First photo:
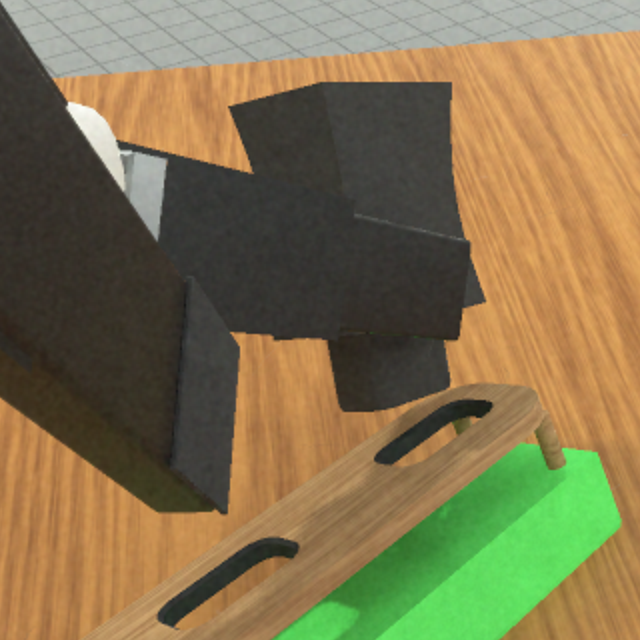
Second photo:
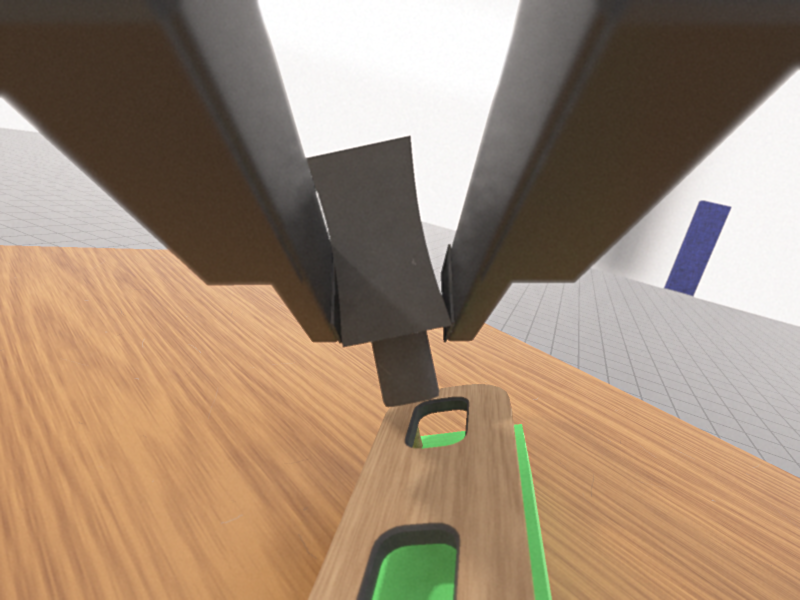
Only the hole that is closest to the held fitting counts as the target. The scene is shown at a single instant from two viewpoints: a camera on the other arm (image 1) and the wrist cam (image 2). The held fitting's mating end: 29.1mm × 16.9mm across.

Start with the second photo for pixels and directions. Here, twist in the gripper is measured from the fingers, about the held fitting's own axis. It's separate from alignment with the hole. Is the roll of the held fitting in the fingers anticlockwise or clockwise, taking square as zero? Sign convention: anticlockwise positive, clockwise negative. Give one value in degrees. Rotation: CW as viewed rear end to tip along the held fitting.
-3

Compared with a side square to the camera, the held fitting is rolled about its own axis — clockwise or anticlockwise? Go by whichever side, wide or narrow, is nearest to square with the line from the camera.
clockwise

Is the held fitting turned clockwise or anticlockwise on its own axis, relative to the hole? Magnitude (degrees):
anticlockwise, 12°

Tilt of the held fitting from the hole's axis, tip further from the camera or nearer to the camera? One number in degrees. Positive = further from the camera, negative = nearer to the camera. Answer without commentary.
-17

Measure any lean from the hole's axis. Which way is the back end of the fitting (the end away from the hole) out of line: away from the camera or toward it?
Away from the camera

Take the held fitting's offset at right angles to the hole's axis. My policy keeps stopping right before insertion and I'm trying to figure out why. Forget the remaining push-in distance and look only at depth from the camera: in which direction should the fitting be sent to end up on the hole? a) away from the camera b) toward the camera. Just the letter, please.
a
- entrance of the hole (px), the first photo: (434, 431)
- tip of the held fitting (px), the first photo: (397, 398)
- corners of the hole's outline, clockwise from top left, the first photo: (369, 459), (452, 399), (497, 403), (413, 466)
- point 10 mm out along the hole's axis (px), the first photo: (419, 396)
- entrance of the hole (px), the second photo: (438, 420)
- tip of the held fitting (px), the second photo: (412, 396)
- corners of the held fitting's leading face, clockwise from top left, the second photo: (390, 396), (435, 386), (439, 397), (384, 409)
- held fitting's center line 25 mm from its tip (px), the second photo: (396, 318)
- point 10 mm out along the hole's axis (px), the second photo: (431, 391)
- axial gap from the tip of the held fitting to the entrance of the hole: 10.3 mm
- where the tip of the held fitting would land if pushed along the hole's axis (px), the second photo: (419, 426)
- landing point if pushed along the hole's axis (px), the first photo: (412, 434)
